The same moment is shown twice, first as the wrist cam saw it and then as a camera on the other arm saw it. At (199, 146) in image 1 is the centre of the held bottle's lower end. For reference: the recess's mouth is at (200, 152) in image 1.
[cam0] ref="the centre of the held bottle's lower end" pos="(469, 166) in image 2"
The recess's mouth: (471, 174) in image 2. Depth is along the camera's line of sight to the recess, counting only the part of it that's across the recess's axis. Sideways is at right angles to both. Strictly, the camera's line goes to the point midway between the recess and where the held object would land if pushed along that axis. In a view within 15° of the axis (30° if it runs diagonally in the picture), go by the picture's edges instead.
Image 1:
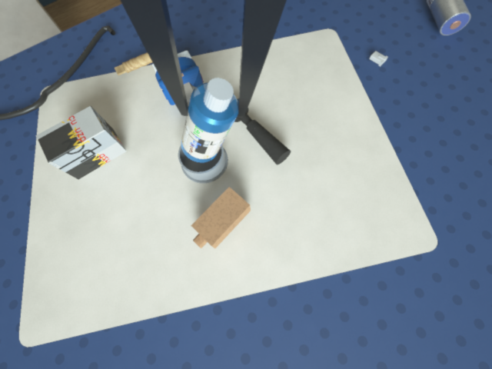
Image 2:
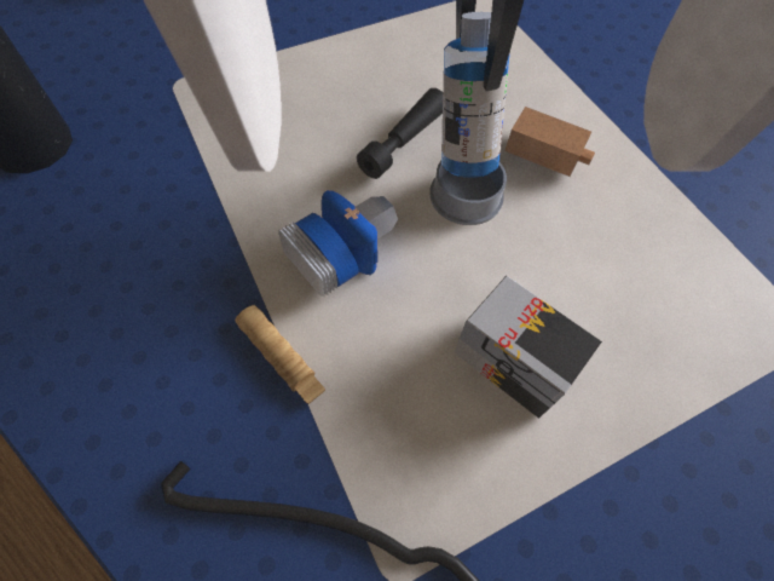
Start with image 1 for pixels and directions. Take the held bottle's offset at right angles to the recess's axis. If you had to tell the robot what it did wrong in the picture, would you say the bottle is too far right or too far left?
I'd say it's too far right.
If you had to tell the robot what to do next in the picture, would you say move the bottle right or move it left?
I'd say move it left.
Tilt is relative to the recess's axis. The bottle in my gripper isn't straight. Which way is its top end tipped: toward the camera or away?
Toward the camera.
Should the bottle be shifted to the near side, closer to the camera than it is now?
Yes
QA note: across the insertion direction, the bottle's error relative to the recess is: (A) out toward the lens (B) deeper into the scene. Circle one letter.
B
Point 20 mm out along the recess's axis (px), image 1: (195, 140)
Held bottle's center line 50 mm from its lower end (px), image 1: (211, 113)
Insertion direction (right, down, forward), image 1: [0.05, 0.35, 0.93]
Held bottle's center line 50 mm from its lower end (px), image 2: (475, 71)
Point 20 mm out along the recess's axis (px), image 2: (477, 149)
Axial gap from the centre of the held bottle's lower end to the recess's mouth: 7.1 mm
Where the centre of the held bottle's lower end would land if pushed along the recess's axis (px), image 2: (467, 174)
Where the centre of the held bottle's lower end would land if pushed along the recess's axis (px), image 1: (201, 150)
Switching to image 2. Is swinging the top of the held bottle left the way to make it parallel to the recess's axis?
No
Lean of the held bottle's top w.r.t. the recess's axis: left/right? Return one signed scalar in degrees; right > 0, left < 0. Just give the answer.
-9
